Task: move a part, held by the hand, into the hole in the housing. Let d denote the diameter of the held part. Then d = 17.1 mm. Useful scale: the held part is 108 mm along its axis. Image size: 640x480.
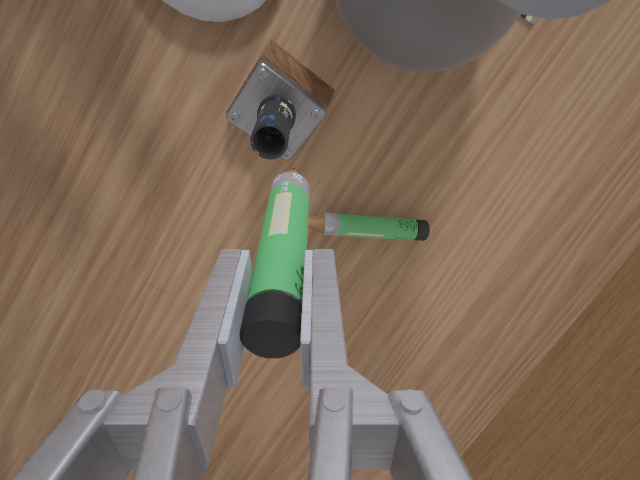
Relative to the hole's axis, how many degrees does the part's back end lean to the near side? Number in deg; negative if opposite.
+1
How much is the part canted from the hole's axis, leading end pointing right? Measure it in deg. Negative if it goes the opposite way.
0
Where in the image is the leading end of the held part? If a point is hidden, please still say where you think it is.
(293, 169)
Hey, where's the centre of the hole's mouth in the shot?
(269, 141)
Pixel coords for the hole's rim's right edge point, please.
(284, 145)
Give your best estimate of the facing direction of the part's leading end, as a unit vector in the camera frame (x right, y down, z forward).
[0.00, -0.57, 0.82]
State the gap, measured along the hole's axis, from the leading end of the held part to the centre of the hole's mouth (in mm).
35.4
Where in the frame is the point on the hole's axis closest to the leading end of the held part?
(261, 169)
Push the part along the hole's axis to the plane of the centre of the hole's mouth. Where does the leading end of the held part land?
(296, 142)
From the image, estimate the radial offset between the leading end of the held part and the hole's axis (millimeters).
15.3
